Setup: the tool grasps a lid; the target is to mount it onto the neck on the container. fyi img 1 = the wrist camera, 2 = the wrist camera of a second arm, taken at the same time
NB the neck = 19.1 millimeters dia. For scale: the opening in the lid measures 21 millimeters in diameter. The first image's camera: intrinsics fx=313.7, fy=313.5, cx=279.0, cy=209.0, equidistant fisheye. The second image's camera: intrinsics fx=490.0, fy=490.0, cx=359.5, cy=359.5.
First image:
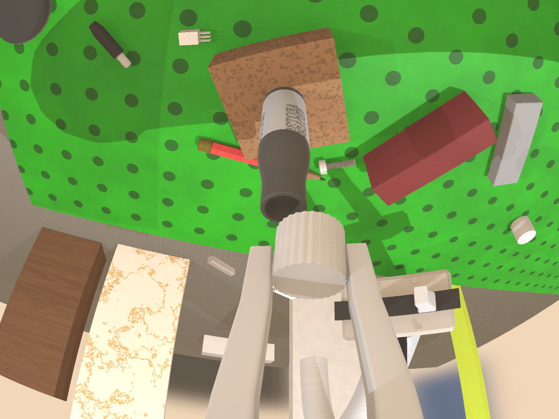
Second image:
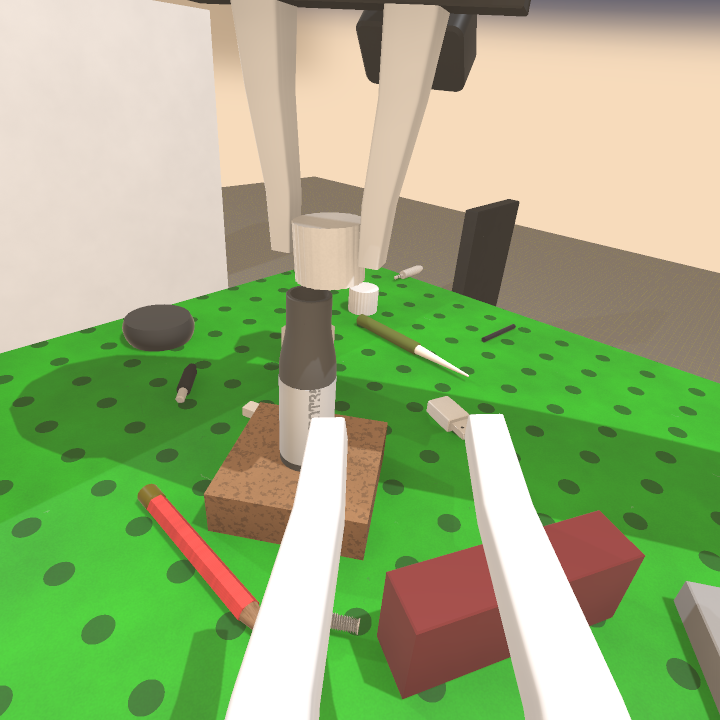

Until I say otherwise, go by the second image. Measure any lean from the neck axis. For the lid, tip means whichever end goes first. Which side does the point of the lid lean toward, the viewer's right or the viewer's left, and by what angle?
The viewer's right, 4°

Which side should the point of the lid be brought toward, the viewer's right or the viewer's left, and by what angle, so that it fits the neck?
The viewer's left, 4°

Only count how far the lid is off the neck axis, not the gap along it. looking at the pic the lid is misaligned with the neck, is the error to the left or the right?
to the right

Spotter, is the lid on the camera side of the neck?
Yes

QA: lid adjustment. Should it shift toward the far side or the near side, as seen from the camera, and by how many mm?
Far side, 7.7 mm

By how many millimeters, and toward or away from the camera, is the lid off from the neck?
7.7 mm toward the camera.

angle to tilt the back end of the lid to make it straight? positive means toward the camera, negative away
+2°

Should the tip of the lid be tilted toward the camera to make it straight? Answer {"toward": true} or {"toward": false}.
{"toward": false}
